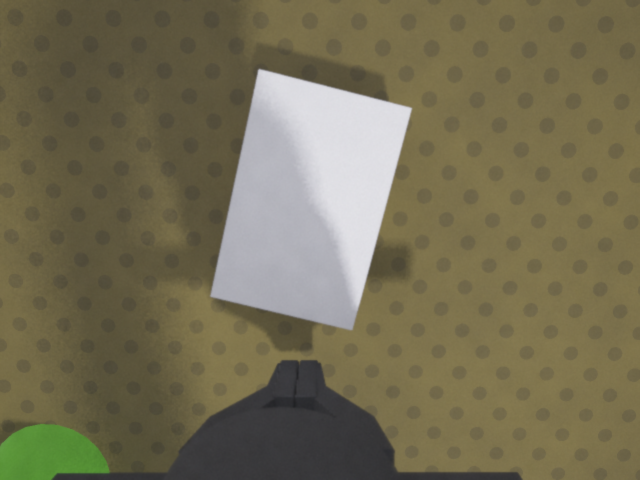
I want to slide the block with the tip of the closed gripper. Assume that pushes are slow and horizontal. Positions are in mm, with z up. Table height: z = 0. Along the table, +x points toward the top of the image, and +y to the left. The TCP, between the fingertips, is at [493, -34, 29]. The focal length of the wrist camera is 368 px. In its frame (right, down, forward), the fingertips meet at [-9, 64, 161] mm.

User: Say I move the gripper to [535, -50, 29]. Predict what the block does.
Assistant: It slides, and turns counterclockwise by about 15° (seen from above).
